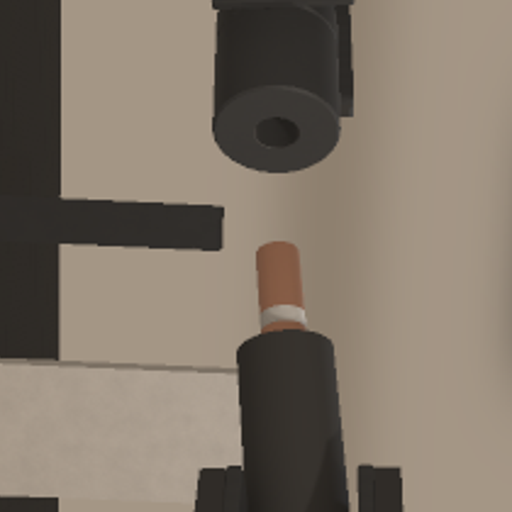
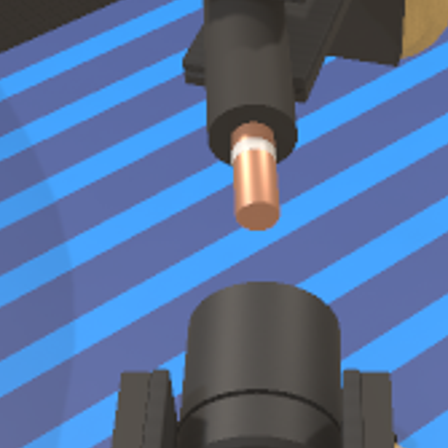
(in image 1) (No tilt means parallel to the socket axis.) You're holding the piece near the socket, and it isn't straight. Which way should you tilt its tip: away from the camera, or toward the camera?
away

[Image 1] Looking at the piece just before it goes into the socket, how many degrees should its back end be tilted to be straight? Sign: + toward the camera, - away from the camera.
+4°

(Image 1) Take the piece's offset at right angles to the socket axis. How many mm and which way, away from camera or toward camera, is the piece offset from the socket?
1.6 mm away from the camera.

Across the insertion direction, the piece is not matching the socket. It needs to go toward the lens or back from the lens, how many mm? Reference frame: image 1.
Toward the lens, 1.6 mm.

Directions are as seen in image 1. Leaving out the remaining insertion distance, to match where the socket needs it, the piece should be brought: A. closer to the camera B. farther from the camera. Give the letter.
A

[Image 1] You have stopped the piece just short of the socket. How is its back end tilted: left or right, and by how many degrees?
Right, 4°

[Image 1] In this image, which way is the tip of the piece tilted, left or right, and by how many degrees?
Left, 4 degrees

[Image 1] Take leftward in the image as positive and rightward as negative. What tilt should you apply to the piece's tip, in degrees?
-4°
